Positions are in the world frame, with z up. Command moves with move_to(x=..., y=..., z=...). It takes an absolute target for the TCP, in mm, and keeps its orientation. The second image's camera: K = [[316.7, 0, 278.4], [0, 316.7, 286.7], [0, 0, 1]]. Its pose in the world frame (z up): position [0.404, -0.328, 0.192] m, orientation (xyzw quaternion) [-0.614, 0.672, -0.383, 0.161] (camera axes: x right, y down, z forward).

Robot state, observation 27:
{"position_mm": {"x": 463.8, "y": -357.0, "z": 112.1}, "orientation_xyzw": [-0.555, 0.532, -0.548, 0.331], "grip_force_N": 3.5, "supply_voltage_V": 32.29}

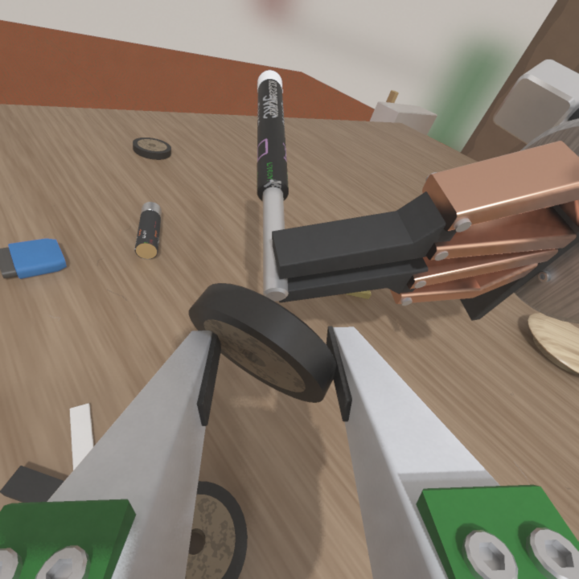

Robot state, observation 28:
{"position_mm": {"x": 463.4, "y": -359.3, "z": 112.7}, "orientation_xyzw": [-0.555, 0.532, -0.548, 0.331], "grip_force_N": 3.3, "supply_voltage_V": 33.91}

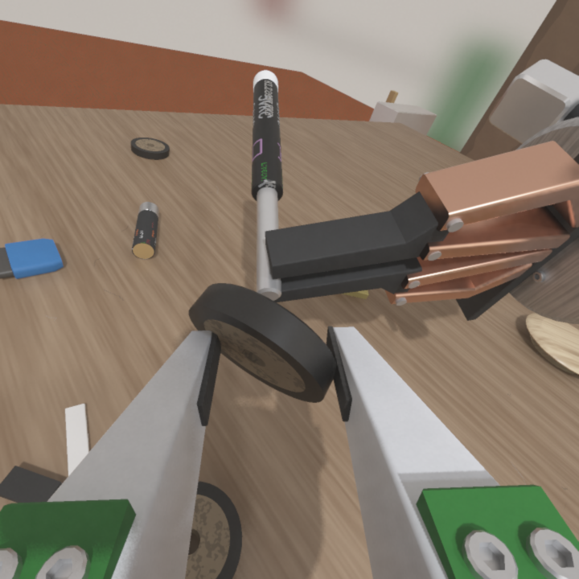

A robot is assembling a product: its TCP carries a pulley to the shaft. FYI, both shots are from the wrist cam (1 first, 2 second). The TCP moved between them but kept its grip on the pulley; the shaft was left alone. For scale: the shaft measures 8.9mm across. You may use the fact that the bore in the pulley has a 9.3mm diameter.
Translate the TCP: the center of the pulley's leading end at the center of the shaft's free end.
move_to(x=479.6, y=-362.2, z=112.6)
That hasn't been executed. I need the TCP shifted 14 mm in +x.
move_to(x=477.4, y=-359.3, z=112.7)
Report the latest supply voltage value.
33.91 V
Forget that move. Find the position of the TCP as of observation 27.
{"x": 463.8, "y": -357.0, "z": 112.1}
